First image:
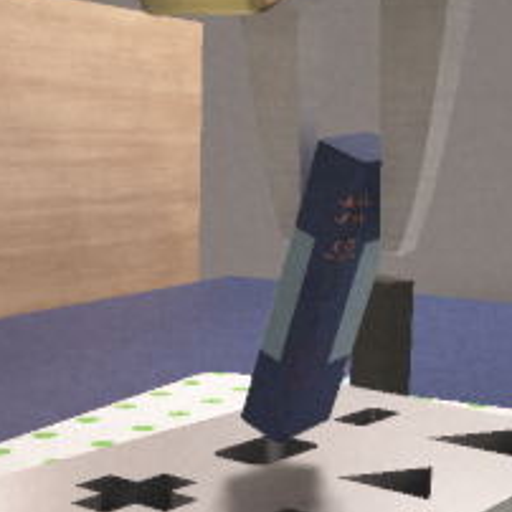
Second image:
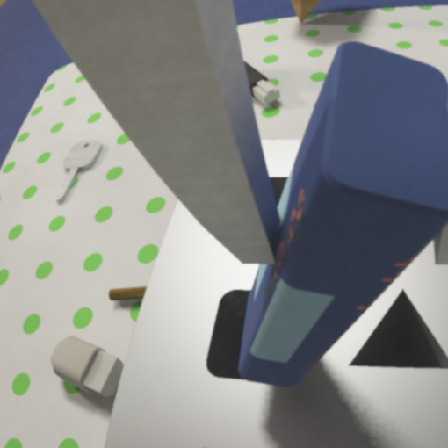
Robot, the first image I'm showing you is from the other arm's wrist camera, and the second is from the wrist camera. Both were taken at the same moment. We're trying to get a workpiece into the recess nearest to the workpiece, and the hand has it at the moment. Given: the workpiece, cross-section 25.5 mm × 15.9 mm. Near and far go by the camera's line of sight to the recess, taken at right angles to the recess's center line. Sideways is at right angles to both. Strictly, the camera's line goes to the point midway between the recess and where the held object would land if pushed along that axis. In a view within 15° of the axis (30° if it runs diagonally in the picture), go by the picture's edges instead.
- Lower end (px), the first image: [285, 418]
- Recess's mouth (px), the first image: [266, 449]
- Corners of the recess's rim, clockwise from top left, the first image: [206, 454], [272, 433], [325, 445], [260, 467]
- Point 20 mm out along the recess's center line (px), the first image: [268, 383]
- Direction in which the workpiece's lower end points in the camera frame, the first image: [-0.29, 0.87, 0.39]
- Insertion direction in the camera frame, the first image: [-0.04, 0.99, 0.14]
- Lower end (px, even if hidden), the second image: [272, 338]
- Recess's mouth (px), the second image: [244, 332]
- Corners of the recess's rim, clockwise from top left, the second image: [222, 288], [284, 291], [270, 382], [202, 376]
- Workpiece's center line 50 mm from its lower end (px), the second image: [320, 249]
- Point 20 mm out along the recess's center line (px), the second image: [226, 298]
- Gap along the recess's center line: 13.0 mm
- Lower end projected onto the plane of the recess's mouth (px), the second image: [281, 357]
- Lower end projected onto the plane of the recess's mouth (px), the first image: [284, 462]

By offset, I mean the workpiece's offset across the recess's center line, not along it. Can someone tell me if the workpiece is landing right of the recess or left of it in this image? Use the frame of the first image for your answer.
It's landing right of it.

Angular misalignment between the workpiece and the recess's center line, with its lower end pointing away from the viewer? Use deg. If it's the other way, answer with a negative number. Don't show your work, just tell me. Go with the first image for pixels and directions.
18

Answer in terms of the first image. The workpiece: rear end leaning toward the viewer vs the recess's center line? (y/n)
Yes

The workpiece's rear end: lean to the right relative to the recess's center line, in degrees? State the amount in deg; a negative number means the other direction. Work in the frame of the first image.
13

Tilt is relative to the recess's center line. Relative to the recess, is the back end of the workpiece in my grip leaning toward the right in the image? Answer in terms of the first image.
Yes

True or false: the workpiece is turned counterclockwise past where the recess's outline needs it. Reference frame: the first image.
True

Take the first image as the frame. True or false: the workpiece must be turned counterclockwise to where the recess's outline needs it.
False

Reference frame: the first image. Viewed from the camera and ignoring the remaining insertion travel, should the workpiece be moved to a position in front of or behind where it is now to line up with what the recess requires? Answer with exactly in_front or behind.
behind

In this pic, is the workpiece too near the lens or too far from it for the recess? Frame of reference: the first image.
Too near

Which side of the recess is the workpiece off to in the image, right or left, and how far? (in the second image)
Right, 6.6 mm

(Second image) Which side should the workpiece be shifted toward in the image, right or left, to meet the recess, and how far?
Left, 6.6 mm
